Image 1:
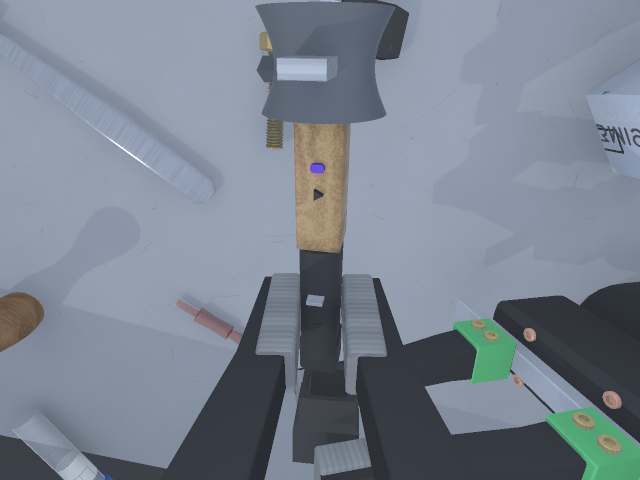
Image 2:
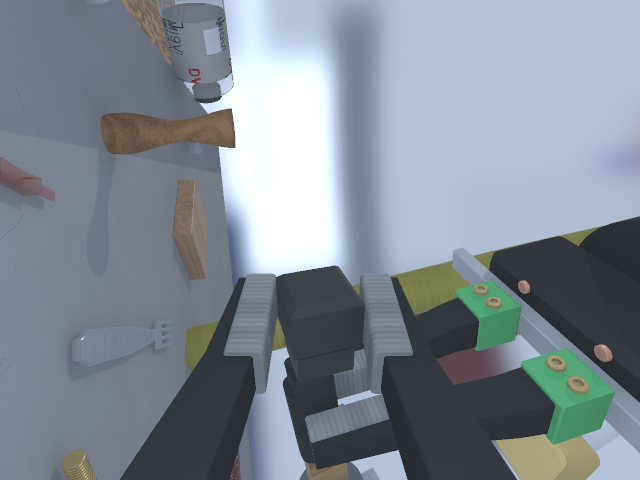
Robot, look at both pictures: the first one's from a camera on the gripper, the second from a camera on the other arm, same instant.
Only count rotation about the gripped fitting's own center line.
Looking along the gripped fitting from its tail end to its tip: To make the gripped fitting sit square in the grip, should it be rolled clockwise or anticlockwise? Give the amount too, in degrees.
Anticlockwise, 10 deg
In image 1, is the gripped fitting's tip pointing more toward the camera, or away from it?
Away
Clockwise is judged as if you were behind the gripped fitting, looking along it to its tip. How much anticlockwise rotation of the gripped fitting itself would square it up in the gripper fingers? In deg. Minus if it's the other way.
+10
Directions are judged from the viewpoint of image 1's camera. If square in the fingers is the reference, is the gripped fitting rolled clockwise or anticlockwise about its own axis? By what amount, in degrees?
Clockwise, 10 deg
